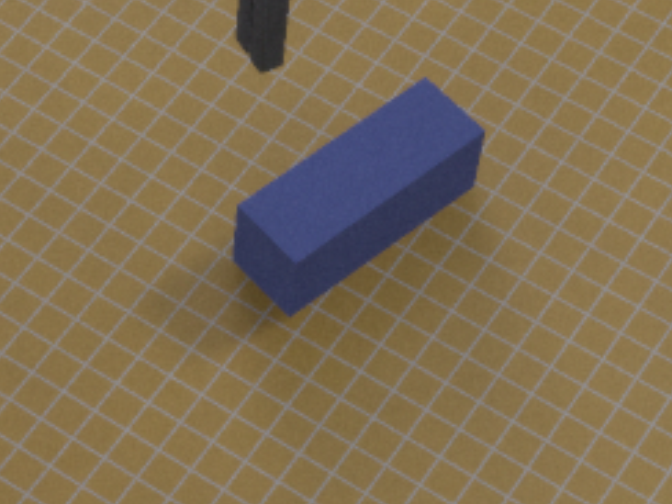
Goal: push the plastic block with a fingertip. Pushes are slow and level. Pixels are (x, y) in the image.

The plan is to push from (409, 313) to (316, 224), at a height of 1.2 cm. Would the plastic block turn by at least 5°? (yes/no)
yes
